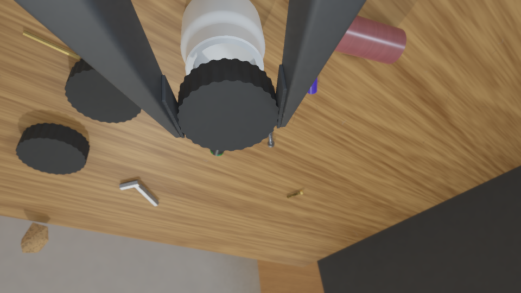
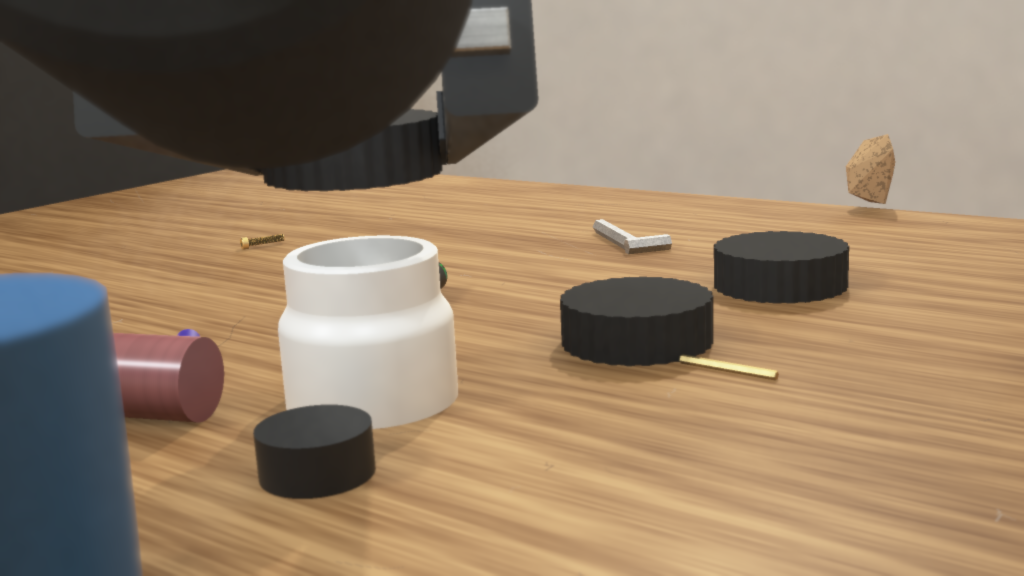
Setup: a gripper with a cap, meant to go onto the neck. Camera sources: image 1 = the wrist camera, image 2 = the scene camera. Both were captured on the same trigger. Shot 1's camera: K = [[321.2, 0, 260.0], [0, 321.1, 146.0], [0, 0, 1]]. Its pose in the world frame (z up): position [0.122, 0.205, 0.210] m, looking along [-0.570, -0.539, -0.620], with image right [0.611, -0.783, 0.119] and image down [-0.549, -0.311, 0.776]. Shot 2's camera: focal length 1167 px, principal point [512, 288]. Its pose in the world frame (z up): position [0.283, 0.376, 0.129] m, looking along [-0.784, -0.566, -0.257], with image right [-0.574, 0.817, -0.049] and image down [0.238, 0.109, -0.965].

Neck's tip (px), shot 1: [225, 71]
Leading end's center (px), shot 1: [227, 98]
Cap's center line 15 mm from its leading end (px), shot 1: [228, 116]
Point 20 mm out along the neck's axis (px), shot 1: [227, 93]
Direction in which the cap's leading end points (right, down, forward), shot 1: [-0.12, -0.78, 0.62]
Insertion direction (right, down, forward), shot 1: [-0.12, -0.78, 0.62]
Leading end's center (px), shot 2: [354, 175]
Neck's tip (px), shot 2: [360, 251]
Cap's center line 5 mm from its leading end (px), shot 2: [352, 159]
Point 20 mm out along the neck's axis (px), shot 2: [355, 188]
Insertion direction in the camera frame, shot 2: [0.05, 0.97, 0.26]
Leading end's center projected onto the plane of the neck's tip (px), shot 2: [360, 251]
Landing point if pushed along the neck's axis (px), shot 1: [225, 71]
